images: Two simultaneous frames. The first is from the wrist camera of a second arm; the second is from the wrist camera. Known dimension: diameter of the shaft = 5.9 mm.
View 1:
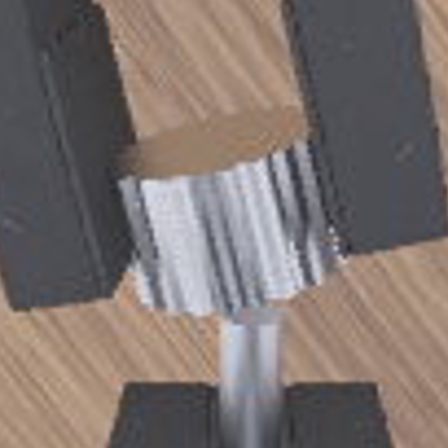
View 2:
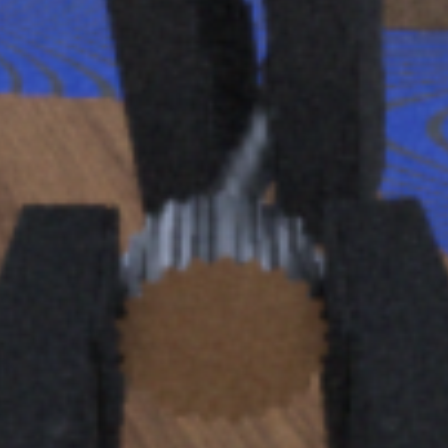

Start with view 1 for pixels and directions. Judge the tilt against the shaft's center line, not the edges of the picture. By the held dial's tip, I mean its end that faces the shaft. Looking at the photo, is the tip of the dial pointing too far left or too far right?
It's pointing too far right.
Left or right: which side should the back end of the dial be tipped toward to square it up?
Right
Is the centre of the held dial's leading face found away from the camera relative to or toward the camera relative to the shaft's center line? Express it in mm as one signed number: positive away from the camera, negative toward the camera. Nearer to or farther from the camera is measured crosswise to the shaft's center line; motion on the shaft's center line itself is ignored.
+3.8
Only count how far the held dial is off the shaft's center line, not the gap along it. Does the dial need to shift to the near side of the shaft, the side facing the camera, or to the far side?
near
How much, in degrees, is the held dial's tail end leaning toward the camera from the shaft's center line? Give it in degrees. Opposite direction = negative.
-1.4
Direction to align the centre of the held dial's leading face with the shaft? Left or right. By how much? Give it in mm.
Right, 0.5 mm
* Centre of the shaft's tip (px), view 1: (251,313)
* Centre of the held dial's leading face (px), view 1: (246,268)
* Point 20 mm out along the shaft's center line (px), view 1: (252,111)
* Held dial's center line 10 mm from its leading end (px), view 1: (221,172)
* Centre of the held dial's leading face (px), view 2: (221,274)
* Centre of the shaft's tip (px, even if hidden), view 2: (220,230)
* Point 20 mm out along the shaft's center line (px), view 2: (170,331)
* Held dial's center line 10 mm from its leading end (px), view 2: (222,326)
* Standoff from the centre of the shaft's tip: 3.1 mm
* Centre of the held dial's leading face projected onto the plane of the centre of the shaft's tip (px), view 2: (228,260)
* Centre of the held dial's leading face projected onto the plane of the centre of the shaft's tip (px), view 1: (246,297)
